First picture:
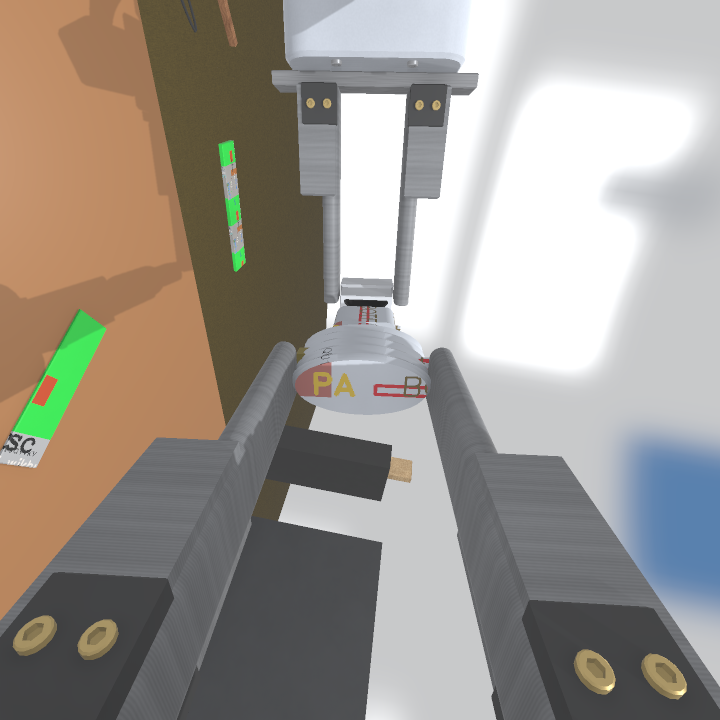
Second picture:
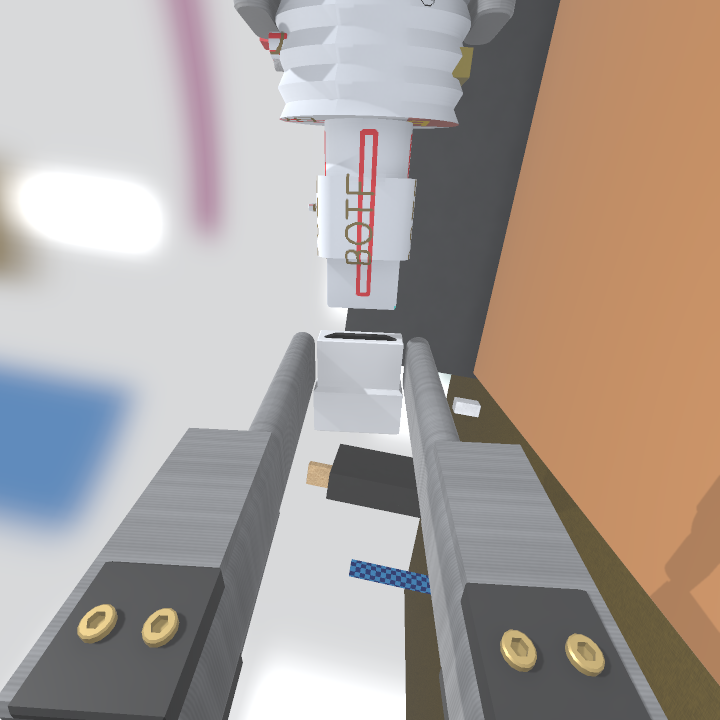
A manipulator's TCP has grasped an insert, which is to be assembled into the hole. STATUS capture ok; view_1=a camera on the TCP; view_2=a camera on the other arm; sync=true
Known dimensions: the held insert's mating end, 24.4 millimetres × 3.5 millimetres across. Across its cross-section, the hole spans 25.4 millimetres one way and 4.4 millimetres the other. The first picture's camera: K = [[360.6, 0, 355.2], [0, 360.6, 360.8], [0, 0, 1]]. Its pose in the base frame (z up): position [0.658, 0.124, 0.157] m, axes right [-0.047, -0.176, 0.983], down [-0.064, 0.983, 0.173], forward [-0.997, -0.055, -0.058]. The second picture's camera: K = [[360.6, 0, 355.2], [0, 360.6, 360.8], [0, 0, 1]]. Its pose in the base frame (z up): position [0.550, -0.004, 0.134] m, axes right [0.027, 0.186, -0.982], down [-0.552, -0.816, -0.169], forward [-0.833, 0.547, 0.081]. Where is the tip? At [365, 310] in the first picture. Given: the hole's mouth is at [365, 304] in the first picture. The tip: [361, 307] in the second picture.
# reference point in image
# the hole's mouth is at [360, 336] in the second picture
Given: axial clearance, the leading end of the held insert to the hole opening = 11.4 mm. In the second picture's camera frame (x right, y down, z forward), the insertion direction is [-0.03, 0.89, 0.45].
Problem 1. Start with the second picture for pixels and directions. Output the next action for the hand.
It's lined up and straight, so guide it straight in.
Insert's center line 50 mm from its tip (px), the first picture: [363, 345]
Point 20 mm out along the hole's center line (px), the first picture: [365, 315]
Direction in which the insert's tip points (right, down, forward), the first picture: [0.04, -0.44, 0.90]
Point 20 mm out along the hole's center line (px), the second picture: [362, 283]
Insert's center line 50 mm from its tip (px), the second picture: [367, 144]
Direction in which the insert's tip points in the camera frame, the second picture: [-0.03, 0.89, 0.45]
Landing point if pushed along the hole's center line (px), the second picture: [360, 336]
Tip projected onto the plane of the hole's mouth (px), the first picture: [366, 304]
